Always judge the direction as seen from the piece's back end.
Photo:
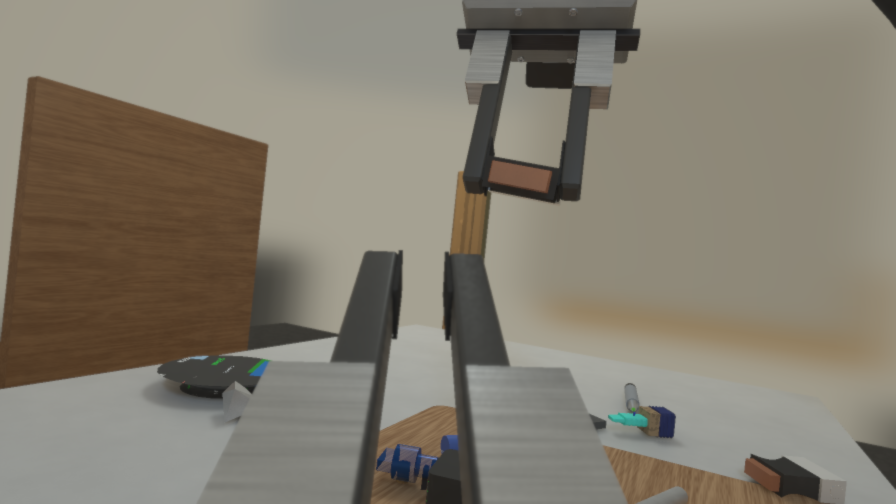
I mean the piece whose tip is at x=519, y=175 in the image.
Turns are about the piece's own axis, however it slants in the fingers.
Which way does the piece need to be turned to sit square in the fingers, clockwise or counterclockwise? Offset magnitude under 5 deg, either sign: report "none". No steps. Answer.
clockwise
